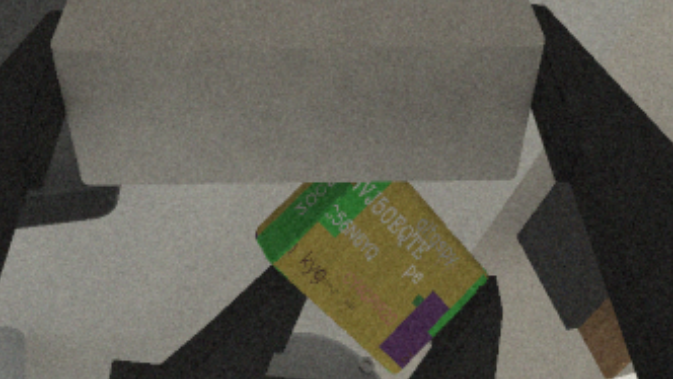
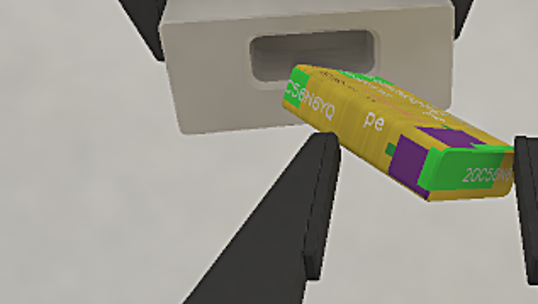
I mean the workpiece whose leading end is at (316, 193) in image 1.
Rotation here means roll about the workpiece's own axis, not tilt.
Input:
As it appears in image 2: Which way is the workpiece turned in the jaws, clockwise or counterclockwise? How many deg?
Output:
27° clockwise
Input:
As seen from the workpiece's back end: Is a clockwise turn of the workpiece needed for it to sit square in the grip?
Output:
No
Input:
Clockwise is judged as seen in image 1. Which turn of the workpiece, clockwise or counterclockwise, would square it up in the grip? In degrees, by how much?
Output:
27° clockwise
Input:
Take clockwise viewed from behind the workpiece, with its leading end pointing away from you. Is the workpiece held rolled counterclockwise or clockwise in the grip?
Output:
Clockwise
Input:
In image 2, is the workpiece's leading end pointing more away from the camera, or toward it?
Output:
Away
